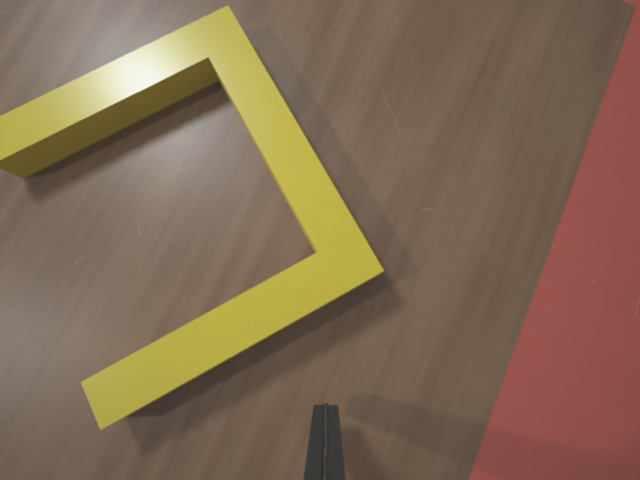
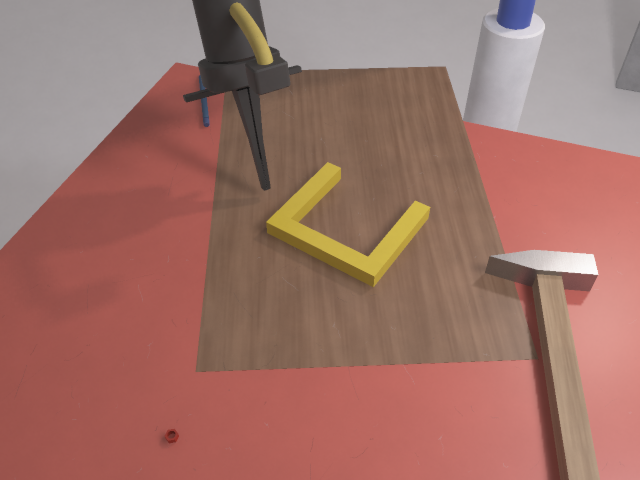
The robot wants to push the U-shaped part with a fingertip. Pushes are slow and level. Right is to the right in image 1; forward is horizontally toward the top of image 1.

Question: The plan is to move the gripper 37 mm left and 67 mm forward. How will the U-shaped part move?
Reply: It slides along with almost no turn.
